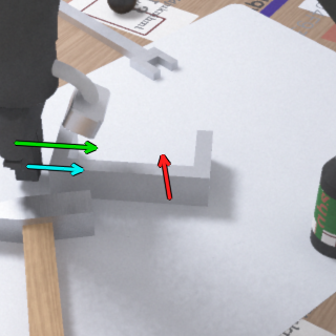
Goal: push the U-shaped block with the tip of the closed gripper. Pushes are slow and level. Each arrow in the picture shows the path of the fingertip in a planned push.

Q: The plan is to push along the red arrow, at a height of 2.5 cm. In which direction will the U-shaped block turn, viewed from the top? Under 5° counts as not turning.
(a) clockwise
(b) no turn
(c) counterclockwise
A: c
